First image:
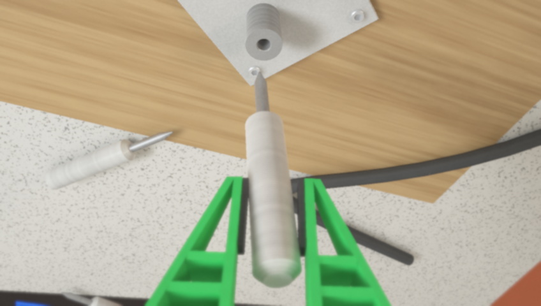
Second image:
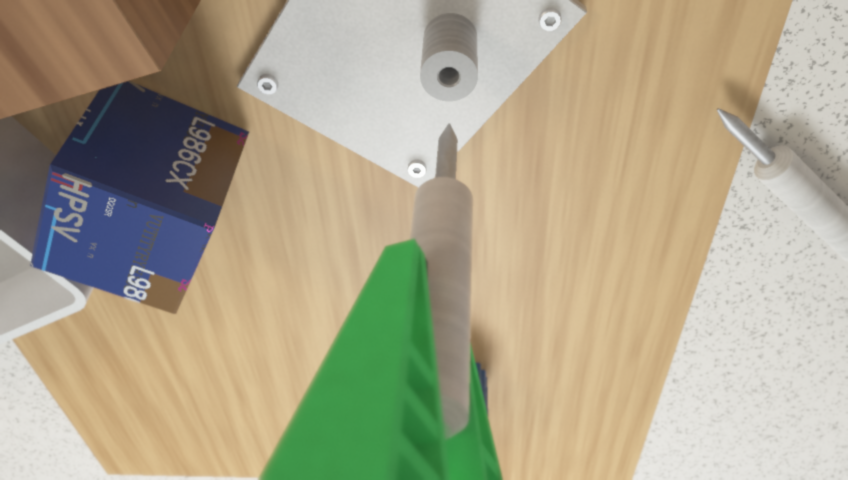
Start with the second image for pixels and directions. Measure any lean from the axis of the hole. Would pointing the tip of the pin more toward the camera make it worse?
No
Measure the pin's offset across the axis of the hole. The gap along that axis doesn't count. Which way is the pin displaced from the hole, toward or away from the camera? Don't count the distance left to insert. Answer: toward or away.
away
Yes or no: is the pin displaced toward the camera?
No
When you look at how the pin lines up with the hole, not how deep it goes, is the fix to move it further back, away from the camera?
No
